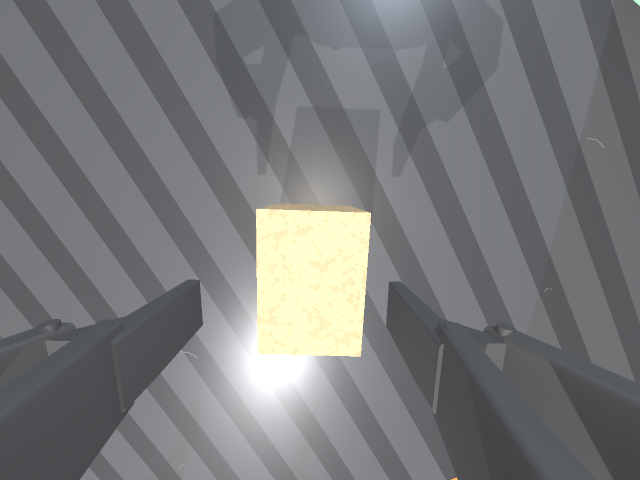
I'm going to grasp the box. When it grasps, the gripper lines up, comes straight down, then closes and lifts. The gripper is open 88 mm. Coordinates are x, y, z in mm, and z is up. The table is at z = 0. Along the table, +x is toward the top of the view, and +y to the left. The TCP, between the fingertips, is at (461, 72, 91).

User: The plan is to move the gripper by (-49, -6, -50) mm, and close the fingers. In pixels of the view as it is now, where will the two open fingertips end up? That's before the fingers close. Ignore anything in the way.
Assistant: (248, 337) and (373, 338)

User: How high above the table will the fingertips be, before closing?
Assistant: 41 mm

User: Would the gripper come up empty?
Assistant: Yes

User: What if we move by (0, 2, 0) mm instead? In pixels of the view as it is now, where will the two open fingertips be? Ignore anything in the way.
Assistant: (197, 302) and (384, 304)

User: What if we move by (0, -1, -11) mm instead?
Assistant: (212, 293) and (382, 295)

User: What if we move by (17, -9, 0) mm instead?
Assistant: (216, 267) and (407, 269)

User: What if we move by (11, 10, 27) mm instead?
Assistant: (137, 305) and (383, 307)

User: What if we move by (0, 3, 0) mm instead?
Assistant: (195, 302) and (381, 304)

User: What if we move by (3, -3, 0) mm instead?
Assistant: (206, 297) and (393, 298)

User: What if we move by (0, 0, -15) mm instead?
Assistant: (214, 291) and (379, 292)
